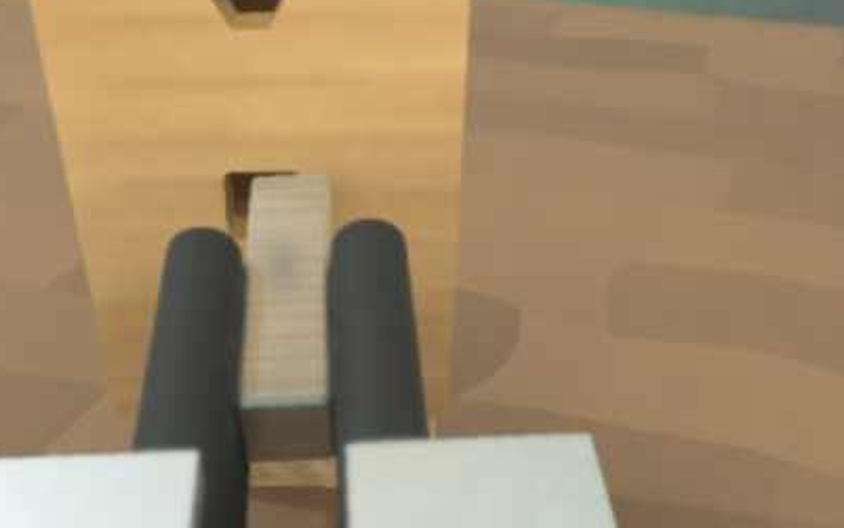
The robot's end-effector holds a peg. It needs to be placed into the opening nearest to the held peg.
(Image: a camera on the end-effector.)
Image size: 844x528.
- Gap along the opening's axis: 2.0 mm

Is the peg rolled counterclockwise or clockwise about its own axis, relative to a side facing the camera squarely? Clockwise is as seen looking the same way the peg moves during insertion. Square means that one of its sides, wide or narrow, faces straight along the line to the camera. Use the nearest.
Counterclockwise
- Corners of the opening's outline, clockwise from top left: (222, 173), (301, 172), (305, 241), (229, 241)

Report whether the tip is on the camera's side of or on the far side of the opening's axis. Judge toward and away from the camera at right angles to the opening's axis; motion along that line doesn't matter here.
Camera's side
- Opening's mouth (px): (264, 207)
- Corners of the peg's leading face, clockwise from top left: (255, 178), (324, 174), (327, 229), (262, 232)
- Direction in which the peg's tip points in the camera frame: [-0.01, -0.68, 0.74]

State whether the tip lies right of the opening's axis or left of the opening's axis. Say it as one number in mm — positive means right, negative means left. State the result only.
3.1
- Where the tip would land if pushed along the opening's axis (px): (293, 196)

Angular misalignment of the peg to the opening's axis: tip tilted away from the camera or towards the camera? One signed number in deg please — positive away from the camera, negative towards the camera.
-7.4
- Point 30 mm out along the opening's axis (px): (234, 364)
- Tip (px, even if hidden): (292, 204)

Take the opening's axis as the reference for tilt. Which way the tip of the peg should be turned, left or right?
It should be turned to the right.
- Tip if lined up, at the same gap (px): (263, 216)
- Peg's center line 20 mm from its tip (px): (289, 323)
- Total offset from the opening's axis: 3.9 mm
